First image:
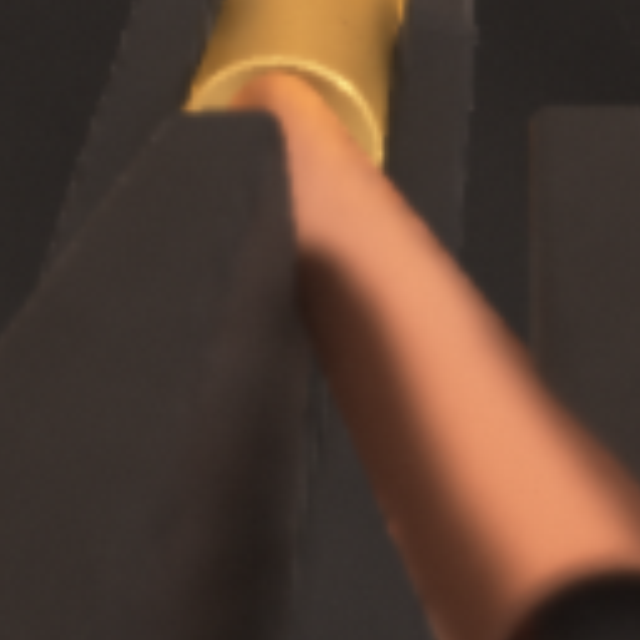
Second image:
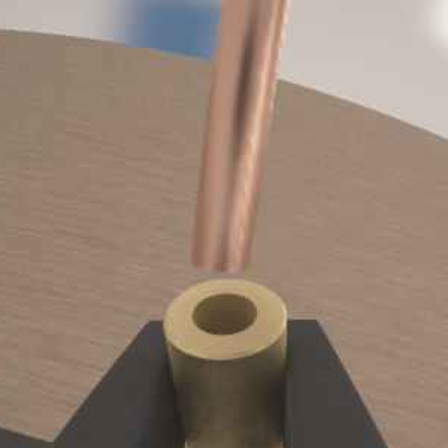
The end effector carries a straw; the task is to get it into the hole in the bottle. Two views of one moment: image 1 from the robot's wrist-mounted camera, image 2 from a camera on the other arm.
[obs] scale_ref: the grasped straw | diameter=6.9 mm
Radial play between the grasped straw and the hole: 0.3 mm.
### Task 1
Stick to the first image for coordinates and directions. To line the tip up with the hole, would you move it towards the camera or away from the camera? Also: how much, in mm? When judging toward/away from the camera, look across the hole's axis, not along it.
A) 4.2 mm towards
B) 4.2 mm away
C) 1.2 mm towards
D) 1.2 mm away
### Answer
B
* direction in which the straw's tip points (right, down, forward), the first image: [-0.25, -0.31, 0.92]
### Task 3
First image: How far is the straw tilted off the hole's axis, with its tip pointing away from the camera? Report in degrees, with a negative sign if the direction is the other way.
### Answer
18
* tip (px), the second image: (220,262)
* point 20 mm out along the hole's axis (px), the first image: (246,301)
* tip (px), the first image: (275,125)
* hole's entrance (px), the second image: (224,313)
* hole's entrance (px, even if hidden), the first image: (278,153)
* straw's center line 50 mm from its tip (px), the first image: (403,337)
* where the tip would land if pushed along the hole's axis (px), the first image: (281,98)
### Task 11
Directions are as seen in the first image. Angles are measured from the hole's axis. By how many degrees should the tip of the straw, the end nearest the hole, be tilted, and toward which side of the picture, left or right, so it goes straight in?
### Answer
8° to the right
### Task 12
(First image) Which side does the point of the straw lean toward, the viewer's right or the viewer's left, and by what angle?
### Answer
The viewer's left, 8°
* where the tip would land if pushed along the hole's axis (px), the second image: (222,291)
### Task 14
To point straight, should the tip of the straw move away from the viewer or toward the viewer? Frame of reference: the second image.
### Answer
away
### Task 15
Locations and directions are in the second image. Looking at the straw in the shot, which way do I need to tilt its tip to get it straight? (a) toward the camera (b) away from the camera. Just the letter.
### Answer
b
